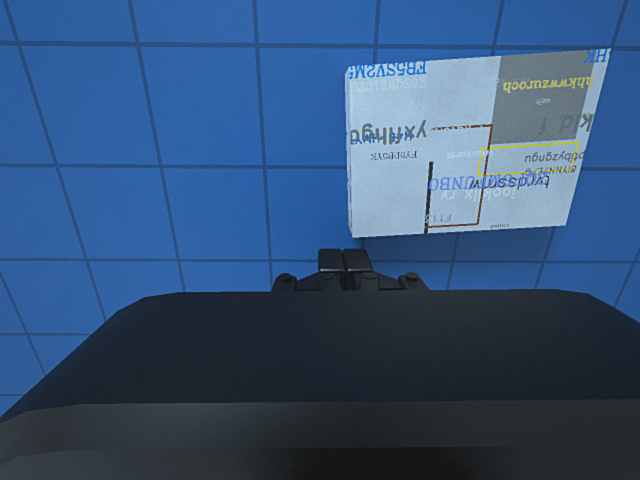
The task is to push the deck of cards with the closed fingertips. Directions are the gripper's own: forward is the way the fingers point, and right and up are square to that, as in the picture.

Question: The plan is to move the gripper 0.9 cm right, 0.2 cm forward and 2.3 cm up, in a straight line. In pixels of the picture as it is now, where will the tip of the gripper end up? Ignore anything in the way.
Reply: (363, 223)

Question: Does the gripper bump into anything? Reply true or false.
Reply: true

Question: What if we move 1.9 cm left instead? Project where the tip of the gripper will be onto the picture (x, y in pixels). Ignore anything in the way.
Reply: (301, 272)
